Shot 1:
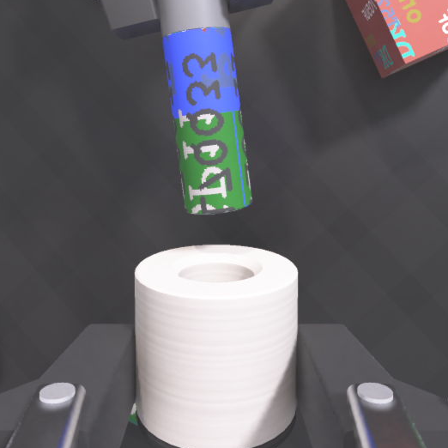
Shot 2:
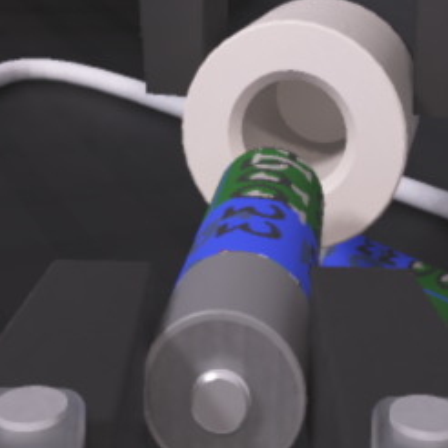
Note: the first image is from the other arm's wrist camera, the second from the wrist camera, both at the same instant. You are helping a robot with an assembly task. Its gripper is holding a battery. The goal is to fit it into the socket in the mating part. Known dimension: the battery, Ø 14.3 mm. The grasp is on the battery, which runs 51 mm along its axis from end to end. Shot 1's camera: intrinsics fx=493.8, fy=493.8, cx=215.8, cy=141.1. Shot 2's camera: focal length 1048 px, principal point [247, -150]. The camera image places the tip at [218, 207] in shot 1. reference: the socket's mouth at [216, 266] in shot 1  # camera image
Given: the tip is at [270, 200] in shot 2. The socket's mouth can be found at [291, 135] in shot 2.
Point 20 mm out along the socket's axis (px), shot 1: [216, 167]
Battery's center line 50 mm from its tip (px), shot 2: [221, 397]
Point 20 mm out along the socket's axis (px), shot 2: [260, 176]
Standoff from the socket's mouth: 11 mm
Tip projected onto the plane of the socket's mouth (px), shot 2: [286, 176]
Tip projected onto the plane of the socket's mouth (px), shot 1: [218, 257]
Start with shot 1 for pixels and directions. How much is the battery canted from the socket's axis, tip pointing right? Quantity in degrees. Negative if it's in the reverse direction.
7
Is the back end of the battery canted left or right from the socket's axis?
Left
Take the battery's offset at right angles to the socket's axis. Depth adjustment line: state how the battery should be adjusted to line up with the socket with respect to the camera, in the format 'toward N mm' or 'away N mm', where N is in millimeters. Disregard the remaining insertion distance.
toward 6 mm
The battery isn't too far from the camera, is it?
Yes, it is.
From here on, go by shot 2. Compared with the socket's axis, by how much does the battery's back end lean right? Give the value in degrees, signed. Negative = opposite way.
7
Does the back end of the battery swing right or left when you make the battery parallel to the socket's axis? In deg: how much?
Left, 7 deg
